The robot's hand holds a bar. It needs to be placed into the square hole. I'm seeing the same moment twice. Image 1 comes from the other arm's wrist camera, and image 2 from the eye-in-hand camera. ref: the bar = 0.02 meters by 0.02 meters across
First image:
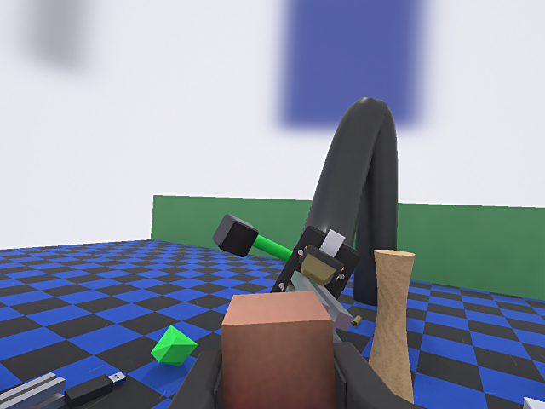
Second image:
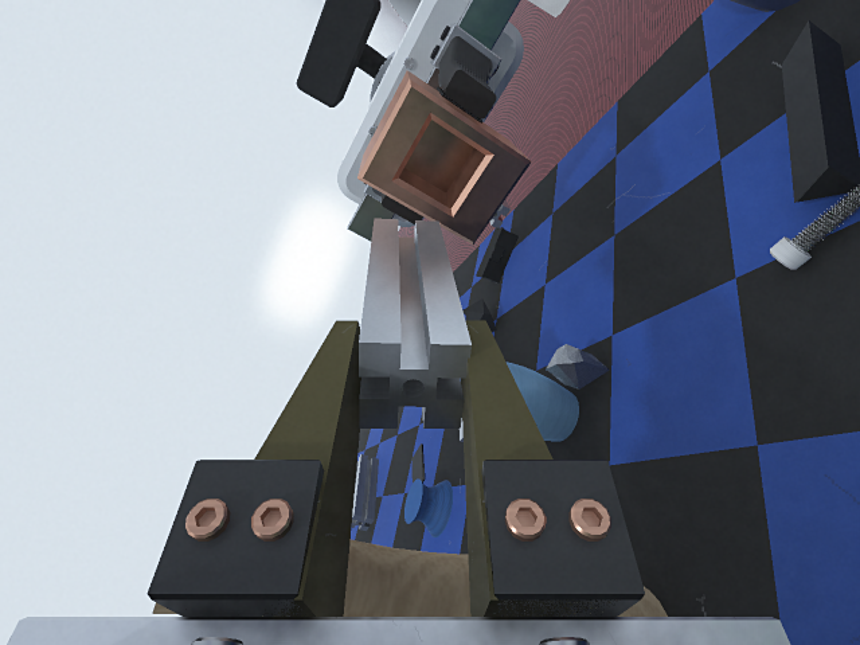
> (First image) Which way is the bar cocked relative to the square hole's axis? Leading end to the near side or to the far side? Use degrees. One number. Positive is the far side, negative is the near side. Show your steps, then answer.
Leading end at (326,328)
50 mm back along its center line: (306,297)
If it were straight, that would be at (309,298)
The difference has a component of 2.1 px to the near side
At about 1.55 px/mm, that's 2.1 / 1.55 = 1.4 mm
Its tail end leans asin(1.4 / 50) = 2° that way, so its leading end points to the far side
Answer: 2
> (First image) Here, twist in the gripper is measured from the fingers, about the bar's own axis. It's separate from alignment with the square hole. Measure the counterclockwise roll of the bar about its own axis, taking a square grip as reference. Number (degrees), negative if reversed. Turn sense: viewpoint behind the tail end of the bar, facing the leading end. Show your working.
Across its leading end, its midline runs from (317,348) to (334,309)
Square in the fingers, that would run from (316,347) to (336,309)
So it's rolled about 4° clockwise
Answer: -4
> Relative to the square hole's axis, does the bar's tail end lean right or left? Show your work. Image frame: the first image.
Leading end at (326,328)
50 mm back along its center line: (306,297)
If it were straight, that would be at (309,298)
The difference has a component of 2.4 px left
At about 1.53 px/mm, that's 2.4 / 1.53 = 1.6 mm
Its tail end leans asin(1.6 / 50) = 2° that way, so its leading end points right
Answer: Left
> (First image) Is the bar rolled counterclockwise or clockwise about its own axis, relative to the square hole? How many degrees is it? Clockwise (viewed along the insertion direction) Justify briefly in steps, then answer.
Across its leading end, its midline runs from (317,348) to (334,309)
Matched to the square hole, that would run from (327,349) to (325,307)
So it's rolled about 28° counterclockwise
Answer: 28° counterclockwise
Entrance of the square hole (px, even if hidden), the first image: (274,344)
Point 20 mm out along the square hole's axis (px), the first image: (273,325)
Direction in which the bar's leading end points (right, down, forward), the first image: [0.08, -0.03, -1.00]
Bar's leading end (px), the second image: (405,250)
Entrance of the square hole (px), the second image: (442,168)
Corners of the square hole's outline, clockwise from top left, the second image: (431,120), (486,156), (451,210), (398,179)
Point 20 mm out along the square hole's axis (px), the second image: (448,186)
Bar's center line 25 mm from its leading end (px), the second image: (407,284)
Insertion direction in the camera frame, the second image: [-0.06, -0.54, 0.84]
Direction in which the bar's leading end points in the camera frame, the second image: [-0.07, -0.50, 0.86]
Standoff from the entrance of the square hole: 14.7 mm
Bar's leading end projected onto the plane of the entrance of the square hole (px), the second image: (404,233)
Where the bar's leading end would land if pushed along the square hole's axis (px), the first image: (333,342)
